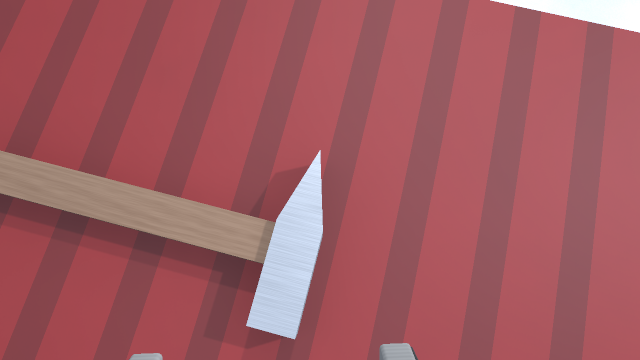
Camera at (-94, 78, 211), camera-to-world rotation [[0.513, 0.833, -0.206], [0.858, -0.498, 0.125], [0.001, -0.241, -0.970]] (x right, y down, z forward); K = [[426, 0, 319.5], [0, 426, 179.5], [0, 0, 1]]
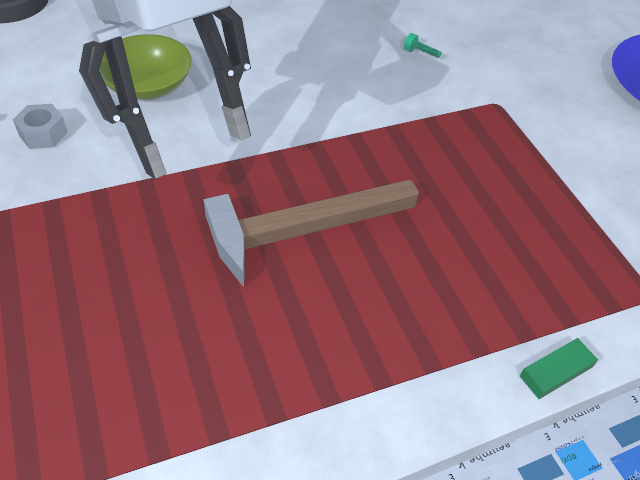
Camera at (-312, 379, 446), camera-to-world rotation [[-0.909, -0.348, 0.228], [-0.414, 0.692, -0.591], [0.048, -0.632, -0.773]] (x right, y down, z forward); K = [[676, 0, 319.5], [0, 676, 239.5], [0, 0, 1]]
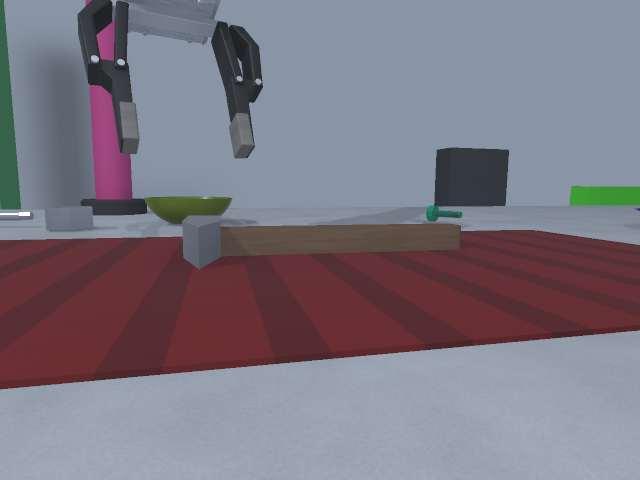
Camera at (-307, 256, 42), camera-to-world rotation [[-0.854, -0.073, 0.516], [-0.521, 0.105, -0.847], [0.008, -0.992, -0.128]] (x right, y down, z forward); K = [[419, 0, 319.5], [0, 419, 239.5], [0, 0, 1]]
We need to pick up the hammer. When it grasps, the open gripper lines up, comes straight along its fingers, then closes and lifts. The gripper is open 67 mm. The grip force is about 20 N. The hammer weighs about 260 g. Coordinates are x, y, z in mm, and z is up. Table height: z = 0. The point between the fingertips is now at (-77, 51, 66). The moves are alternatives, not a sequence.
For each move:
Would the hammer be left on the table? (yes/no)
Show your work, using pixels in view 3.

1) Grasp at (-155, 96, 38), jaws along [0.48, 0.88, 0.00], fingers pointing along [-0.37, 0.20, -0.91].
Open fingertips: (161, 193) and (288, 193)
Their height above the table: 38 mm
Way in: clear.
Between the pads: nothing. They close 15 mm short of it.
Answer: yes

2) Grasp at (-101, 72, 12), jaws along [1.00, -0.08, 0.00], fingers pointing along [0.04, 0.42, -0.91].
Open fingertips: (163, 230) and (230, 237)
Their height above the table: 12 mm
Way in: a finger hits the hammer at (253, 229).
Answer: yes

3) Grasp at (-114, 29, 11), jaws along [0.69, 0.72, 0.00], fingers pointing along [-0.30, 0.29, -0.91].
Open fingertips: (205, 230) and (301, 228)
Their height above the table: 11 mm
Way in: a finger hits the hammer at (191, 215).
Answer: yes
